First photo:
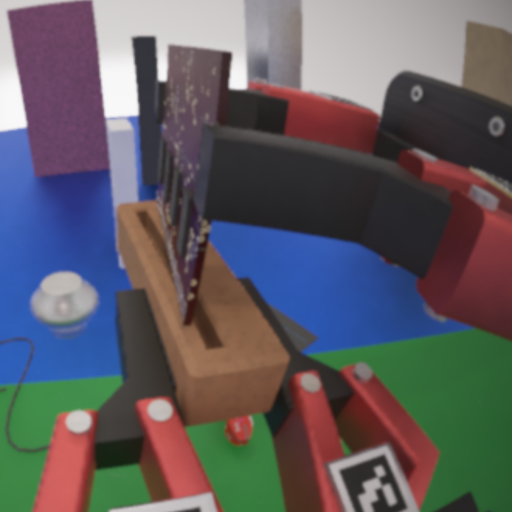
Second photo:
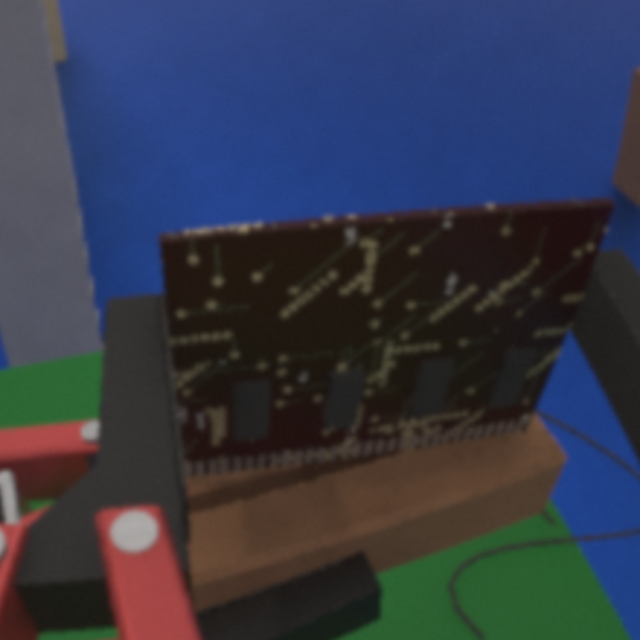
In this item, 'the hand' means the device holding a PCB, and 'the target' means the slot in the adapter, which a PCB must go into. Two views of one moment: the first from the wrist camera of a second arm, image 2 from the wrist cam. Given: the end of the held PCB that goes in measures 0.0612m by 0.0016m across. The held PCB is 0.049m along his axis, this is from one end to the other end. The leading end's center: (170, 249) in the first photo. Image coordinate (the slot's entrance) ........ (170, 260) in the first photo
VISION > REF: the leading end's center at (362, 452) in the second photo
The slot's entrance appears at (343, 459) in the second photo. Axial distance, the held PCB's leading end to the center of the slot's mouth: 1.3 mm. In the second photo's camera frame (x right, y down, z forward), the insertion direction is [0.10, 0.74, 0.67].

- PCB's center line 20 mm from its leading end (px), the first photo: (179, 173)
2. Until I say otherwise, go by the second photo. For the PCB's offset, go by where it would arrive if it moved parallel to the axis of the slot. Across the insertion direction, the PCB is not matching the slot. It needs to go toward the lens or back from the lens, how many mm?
Toward the lens, 1 mm.
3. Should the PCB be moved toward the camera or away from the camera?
toward the camera
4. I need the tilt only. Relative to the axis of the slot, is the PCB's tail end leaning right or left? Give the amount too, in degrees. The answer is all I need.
2° right
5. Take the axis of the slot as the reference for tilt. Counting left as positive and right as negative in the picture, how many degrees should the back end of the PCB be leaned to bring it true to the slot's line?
2°
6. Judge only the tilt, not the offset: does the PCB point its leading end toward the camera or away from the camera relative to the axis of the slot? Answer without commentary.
Away
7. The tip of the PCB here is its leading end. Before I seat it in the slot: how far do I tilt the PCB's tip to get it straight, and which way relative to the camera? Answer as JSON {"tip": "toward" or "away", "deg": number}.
{"tip": "toward", "deg": 4}
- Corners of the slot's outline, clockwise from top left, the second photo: (159, 501), (493, 403), (503, 417), (164, 518)
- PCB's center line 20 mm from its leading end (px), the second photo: (378, 373)
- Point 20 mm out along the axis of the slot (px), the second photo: (353, 374)
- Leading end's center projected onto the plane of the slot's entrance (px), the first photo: (170, 253)
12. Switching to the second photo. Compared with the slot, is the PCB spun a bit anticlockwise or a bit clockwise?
clockwise
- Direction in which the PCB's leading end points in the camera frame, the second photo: [0.09, 0.68, 0.72]
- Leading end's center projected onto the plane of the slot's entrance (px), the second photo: (361, 457)
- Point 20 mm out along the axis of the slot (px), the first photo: (174, 183)
